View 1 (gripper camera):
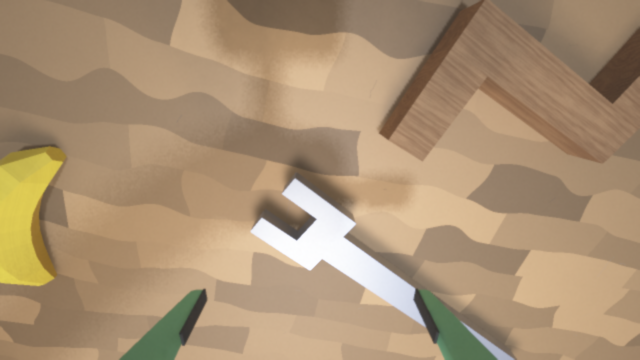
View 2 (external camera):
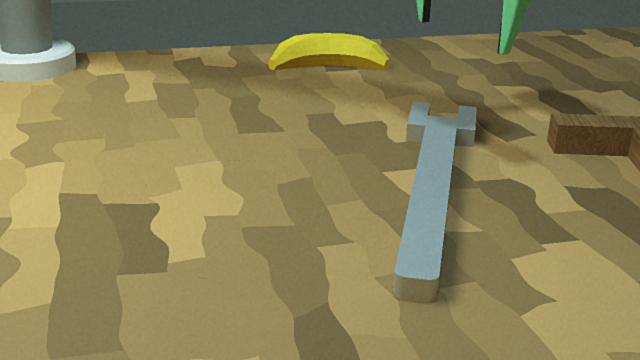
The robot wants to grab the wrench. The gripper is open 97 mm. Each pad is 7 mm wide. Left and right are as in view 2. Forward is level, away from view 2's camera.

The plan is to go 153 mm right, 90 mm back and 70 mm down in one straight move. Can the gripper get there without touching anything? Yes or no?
No
